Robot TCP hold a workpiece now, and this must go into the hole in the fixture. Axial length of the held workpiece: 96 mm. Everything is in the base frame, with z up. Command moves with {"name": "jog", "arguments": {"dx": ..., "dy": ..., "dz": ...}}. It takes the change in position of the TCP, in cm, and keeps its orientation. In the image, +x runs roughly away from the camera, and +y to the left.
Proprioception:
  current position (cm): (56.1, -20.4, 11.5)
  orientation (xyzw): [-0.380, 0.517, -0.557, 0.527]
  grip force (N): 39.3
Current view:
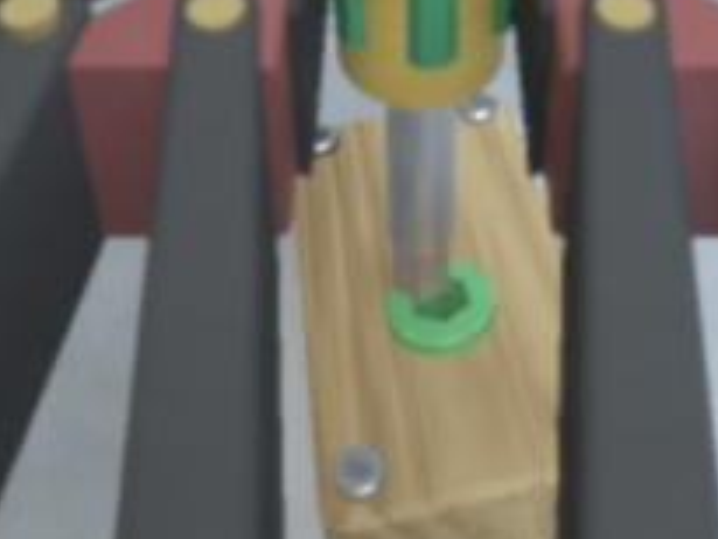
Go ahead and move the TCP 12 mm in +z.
{"name": "jog", "arguments": {"dx": 0.0, "dy": 0.0, "dz": 1.2}}
